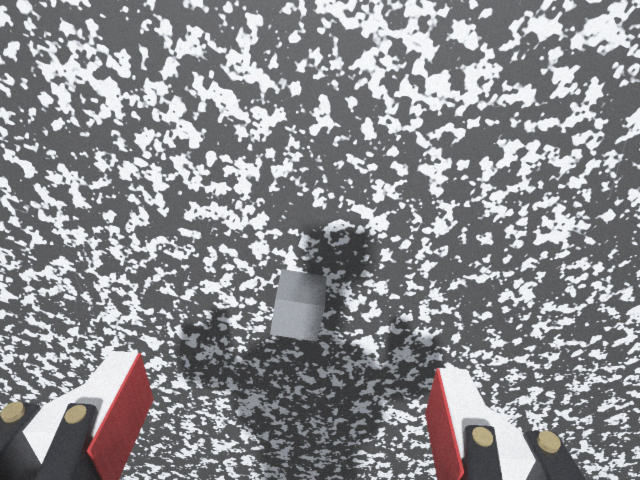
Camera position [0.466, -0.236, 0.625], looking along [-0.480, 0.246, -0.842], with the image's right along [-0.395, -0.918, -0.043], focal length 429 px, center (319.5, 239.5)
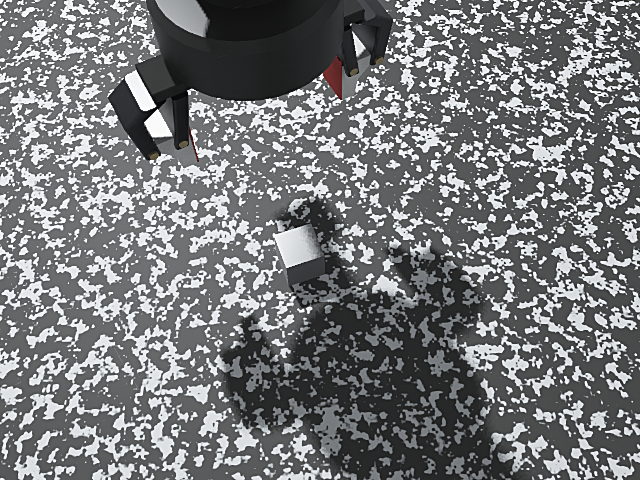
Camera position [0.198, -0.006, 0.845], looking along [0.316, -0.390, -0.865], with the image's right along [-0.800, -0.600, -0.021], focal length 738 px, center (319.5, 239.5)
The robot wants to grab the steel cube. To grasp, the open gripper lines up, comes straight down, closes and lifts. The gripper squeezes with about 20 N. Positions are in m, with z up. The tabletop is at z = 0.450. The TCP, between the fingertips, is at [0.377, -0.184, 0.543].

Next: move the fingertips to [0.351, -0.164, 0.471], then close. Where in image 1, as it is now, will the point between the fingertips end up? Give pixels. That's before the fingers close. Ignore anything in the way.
[290, 303]

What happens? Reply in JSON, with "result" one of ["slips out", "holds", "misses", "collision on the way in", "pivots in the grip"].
{"result": "holds"}
